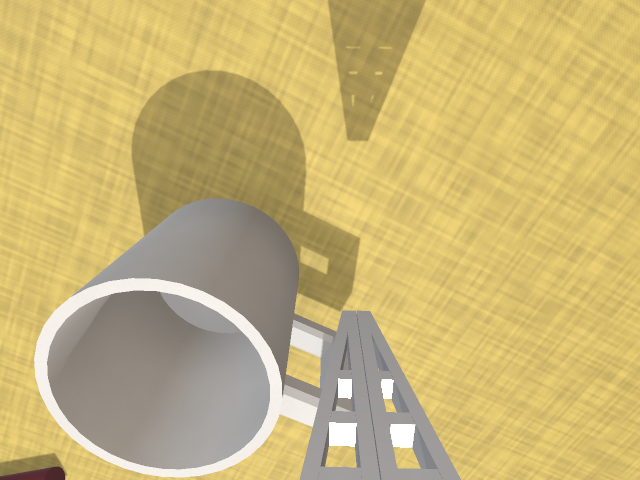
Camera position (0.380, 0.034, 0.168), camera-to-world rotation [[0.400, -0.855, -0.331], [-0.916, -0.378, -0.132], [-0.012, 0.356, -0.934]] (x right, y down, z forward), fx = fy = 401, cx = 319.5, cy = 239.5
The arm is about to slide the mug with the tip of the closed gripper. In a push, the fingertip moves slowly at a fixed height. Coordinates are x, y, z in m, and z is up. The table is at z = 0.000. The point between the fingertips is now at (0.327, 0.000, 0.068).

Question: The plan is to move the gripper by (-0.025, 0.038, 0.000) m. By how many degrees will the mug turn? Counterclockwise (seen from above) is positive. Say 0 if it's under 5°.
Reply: 19
